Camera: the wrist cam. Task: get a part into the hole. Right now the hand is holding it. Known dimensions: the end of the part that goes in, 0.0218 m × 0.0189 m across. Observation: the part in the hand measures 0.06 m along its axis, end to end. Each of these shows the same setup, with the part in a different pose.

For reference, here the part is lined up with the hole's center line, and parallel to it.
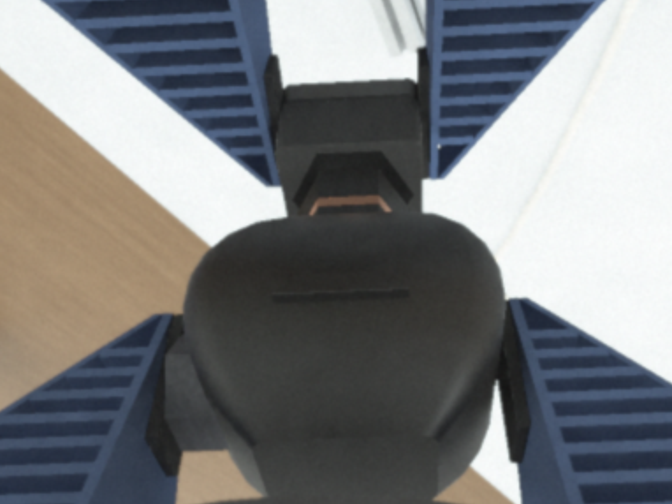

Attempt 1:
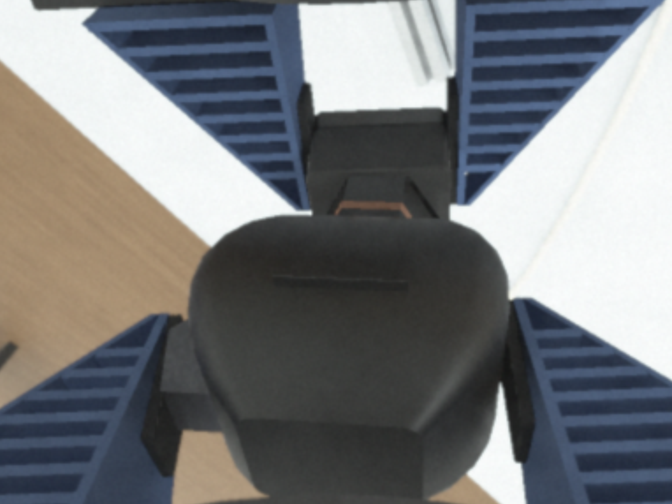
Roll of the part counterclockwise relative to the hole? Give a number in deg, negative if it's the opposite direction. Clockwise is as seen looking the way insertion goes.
-0.5

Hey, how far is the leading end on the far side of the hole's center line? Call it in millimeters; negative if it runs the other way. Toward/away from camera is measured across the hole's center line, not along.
-2.6

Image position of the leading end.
[380, 215]

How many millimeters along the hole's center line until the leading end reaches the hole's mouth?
1.1 mm

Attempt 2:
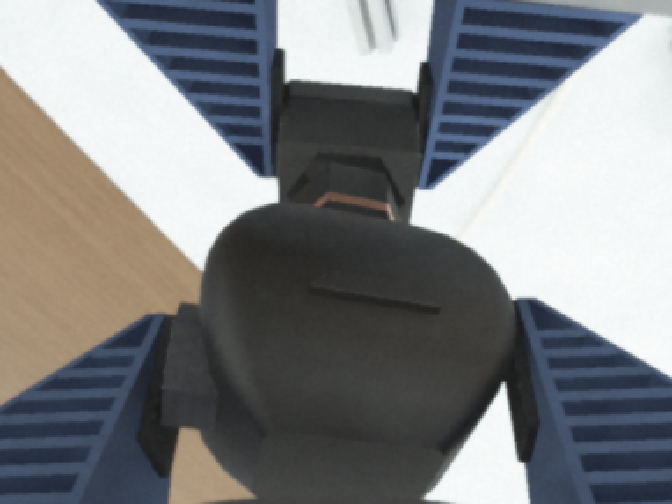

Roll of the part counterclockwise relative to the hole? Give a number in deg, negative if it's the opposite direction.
-9.1

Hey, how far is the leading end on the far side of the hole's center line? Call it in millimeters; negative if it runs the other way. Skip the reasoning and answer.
-2.9

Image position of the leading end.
[347, 204]

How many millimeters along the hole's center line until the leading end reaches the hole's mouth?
5.4 mm

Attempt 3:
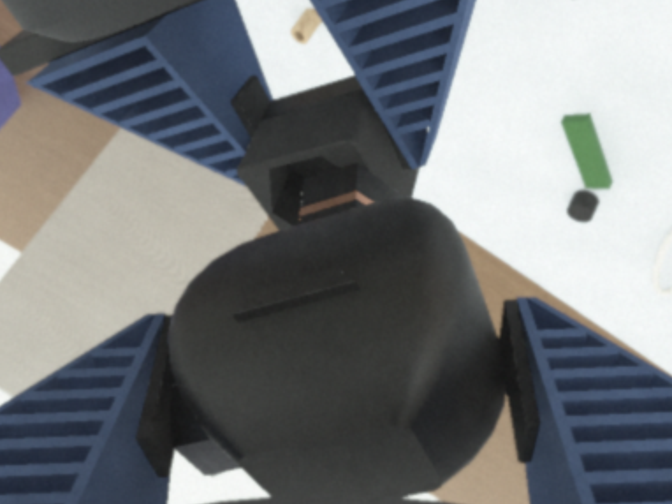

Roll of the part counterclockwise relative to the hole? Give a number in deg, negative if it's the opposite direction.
-4.8

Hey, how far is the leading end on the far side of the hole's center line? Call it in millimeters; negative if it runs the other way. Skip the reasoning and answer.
-4.8

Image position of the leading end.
[348, 205]

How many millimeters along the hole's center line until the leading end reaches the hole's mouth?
2.7 mm

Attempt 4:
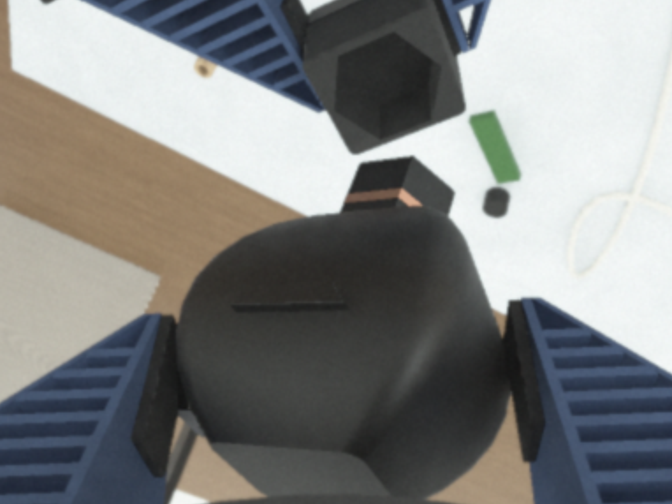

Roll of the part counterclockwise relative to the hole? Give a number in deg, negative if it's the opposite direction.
-3.2

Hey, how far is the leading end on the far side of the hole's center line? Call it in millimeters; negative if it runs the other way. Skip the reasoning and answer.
7.0

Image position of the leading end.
[403, 194]

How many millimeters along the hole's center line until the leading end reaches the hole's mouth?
26.6 mm

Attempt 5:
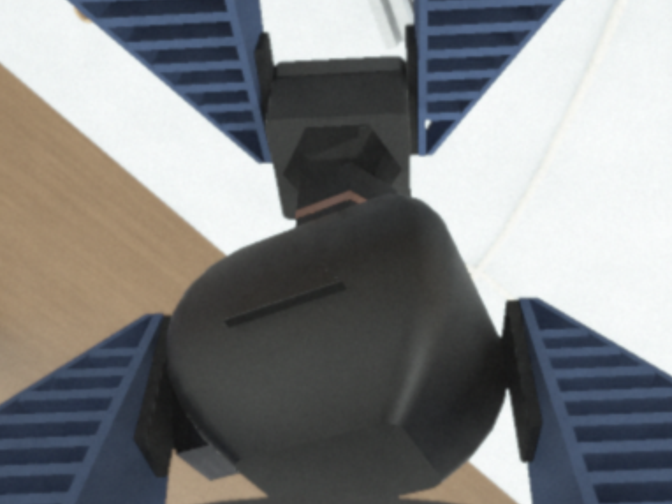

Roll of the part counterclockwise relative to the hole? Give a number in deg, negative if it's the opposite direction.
21.3

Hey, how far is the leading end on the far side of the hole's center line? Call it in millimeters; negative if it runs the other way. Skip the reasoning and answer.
1.6

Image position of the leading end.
[346, 206]

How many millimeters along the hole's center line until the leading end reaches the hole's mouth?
9.0 mm

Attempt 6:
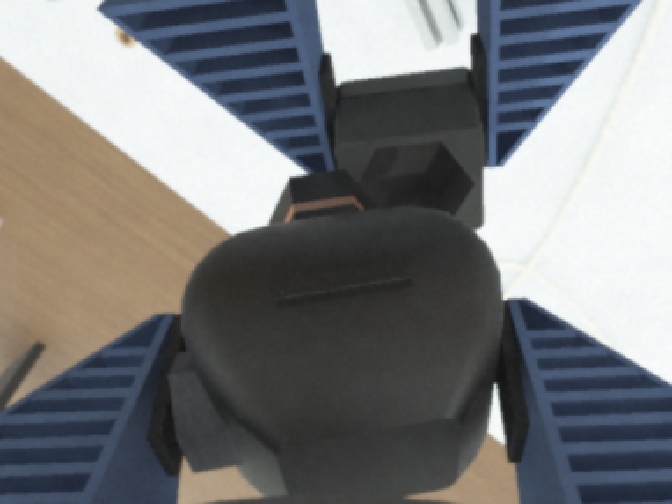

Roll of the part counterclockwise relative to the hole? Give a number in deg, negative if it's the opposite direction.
-4.5

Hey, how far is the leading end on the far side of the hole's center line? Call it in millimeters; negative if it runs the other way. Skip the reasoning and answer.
2.5

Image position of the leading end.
[322, 210]

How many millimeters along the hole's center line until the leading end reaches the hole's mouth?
3.0 mm

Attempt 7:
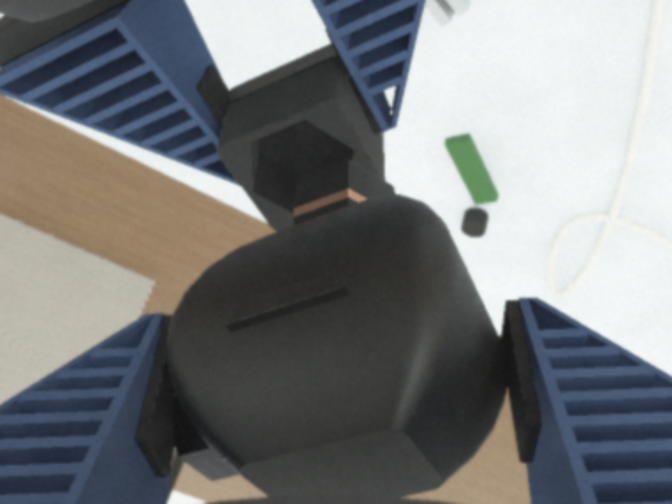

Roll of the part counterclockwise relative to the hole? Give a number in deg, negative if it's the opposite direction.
-0.5

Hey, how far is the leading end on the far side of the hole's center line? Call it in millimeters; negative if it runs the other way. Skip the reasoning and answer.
-2.0

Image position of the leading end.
[343, 201]

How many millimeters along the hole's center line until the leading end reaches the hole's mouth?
11.3 mm
